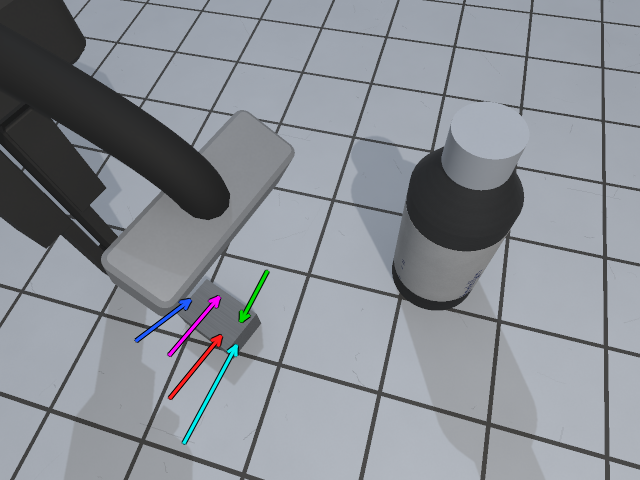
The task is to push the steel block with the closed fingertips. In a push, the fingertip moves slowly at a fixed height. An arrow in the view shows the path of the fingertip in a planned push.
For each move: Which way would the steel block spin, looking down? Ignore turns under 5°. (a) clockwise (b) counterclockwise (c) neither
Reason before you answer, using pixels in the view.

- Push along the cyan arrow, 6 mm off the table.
Center of mass: [219, 318]
Path: [184, 442] to [236, 346]
Looking along the push, its line passes 16 mm right of the center of mass.
Pushing on the right turns it counterclockwise.
Answer: b
